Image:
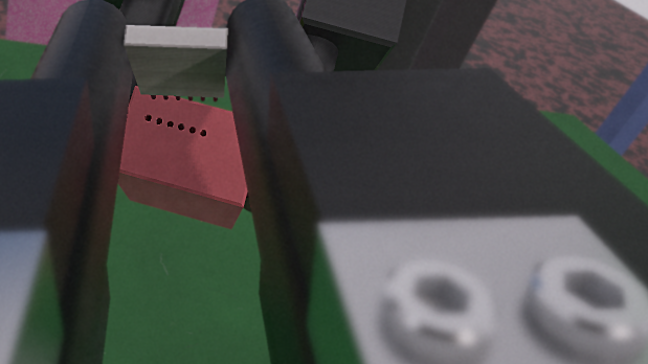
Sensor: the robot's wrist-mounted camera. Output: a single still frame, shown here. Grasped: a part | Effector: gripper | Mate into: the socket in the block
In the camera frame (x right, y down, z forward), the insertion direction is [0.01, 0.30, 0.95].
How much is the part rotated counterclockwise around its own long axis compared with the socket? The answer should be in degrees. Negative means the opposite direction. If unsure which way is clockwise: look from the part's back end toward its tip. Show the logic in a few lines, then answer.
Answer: Across its tip, its midline runs from [152, 97] to [216, 99]
Matched to the socket, that would run from [153, 90] to [215, 106]
So it's rolled about 13° counterclockwise
Answer: 13
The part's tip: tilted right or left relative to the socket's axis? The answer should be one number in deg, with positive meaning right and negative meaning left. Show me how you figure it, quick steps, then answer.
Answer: Tip at [184, 98]
30 mm back along its center line: [175, 36]
If it were straight, that would be at [180, 38]
The difference has a component of 4.5 px left
At about 6.35 px/mm, that's 4.5 / 6.35 = 0.7 mm
Its back end leans asin(0.7 / 30) = 1° that way, so its tip points right
Answer: 1
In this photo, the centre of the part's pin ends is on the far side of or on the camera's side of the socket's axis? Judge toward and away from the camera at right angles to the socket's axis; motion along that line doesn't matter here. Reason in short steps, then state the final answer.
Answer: Tip at [184, 98], socket at [175, 125]
Gap along the axis ≈ 10.3 mm
Pushed straight in, it lands at [185, 113]
Its miss has a component of 11.6 px away from the camera
Scale that way ≈ 4.32 px/mm
Offset = 11.6 / 4.32 = 2.7 mm
Answer: far side
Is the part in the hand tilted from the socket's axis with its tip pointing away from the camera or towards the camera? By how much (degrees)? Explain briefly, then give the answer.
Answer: If it were straight, the part would be seen about 18° from end-on
It's seen about 19° from end-on
Its back end leans 19 - 18 = 1° away from the camera, so its tip points towards the camera
Answer: towards, 1°
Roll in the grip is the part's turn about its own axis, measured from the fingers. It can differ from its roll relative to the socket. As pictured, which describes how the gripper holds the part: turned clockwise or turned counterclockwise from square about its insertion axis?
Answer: It's held turned clockwise from square.
